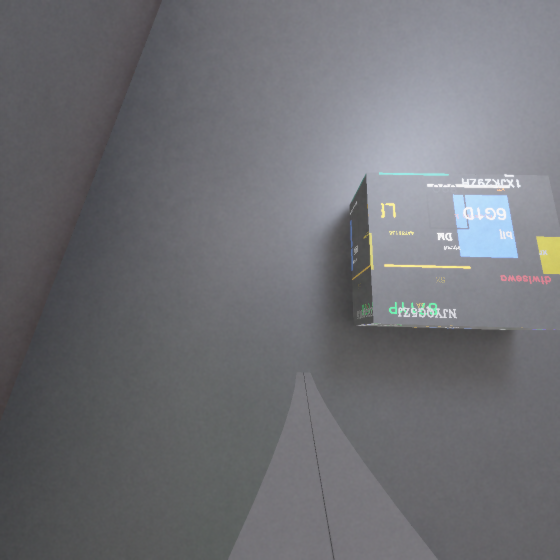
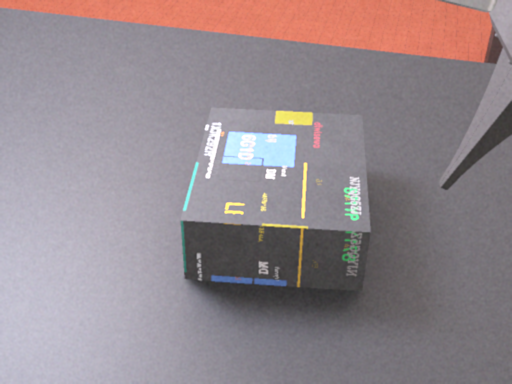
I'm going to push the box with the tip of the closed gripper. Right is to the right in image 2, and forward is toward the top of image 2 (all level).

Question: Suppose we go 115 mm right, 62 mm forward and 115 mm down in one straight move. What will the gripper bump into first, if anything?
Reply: Nothing
